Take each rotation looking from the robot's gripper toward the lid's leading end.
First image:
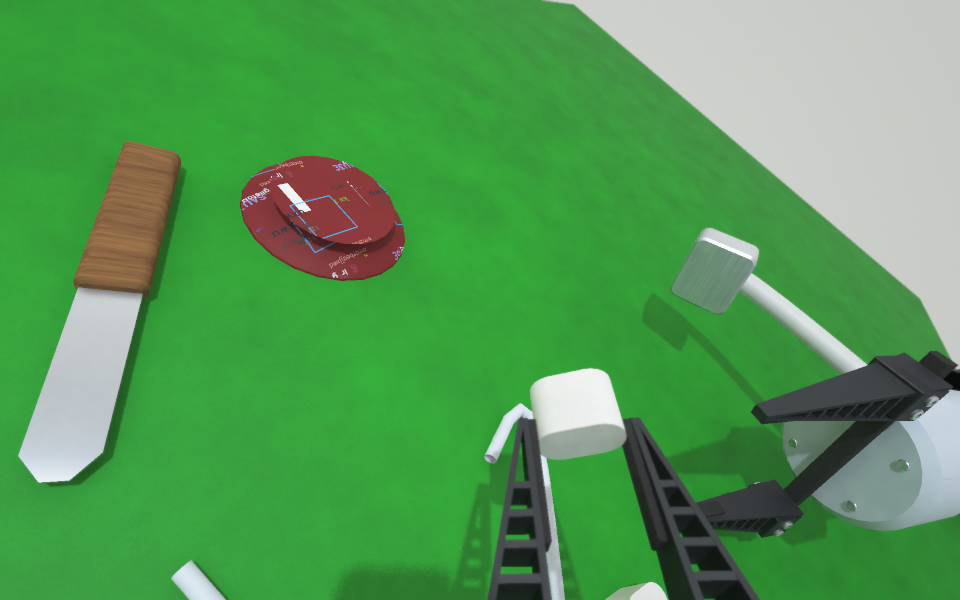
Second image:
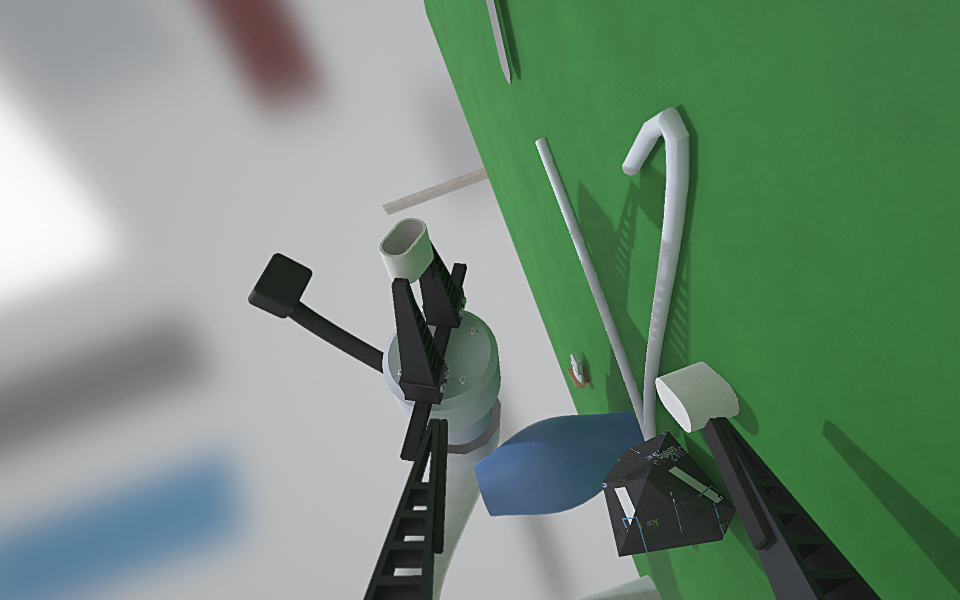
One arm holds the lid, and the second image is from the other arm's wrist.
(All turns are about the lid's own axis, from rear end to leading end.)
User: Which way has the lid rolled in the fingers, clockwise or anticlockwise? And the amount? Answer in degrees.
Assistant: 19° anticlockwise
